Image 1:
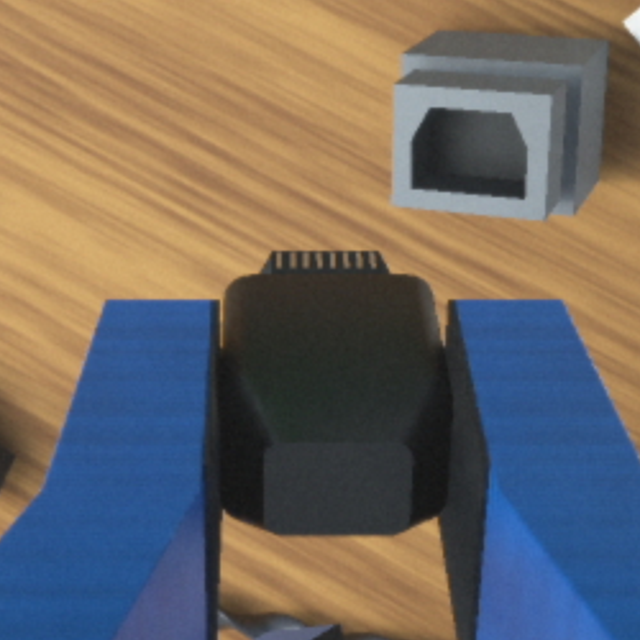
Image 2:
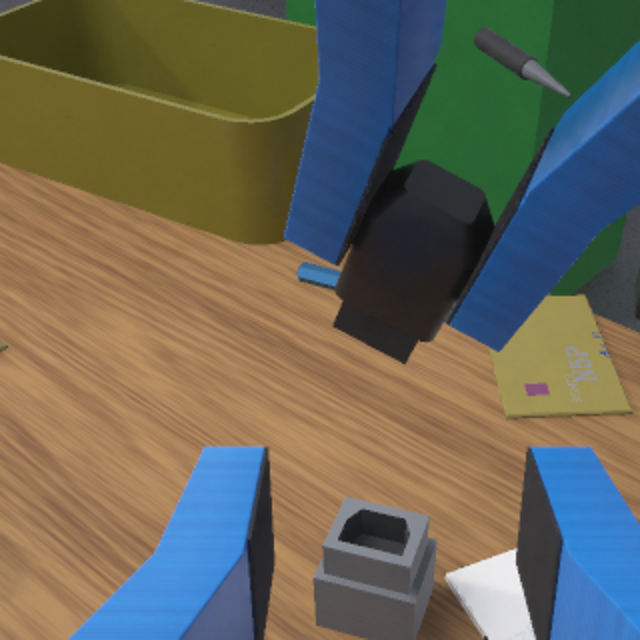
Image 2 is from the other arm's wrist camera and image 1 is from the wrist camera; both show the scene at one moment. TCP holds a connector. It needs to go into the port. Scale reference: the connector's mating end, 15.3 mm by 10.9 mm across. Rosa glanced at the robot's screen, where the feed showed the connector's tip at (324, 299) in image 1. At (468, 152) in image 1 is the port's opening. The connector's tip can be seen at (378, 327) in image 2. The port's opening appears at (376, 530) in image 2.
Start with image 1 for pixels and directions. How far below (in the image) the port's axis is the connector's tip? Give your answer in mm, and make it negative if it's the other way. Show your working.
Leading end at (324, 299), port at (468, 152)
Gap along the axis ≈ 58.4 mm
Pushed straight in, it lands at (468, 159)
Its miss has a component of 6.9 px toward the bottom of the picture
Scale that way ≈ 7.37 px/mm
Offset = 6.9 / 7.37 = 0.9 mm
Answer: 0.9

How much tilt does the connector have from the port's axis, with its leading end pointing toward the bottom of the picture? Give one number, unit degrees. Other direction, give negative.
-7

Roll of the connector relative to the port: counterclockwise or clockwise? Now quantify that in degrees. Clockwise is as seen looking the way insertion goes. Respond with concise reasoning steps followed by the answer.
Across its leading end, its midline runs from (248, 299) to (399, 299)
Matched to the port, that would run from (248, 301) to (399, 296)
So it's rolled about 2° clockwise
Answer: 2° clockwise

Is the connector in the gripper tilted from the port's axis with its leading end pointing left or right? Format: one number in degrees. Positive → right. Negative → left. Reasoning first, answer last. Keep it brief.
Leading end at (324, 299)
30 mm back along its center line: (335, 460)
If it were straight, that would be at (209, 410)
The difference has a component of 118.4 px right
At about 11.1 px/mm, that's 118.4 / 11.1 = 10.7 mm
Its rear end leans asin(10.7 / 30) = 21° that way, so its leading end points left
Answer: -21
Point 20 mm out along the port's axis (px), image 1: (427, 191)
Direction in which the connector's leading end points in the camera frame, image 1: [0.00, -0.49, 0.87]
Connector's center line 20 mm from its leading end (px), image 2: (414, 254)
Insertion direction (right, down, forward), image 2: [0.00, 0.71, 0.71]
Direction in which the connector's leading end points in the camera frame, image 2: [-0.29, 0.49, 0.82]
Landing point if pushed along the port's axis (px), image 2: (375, 533)
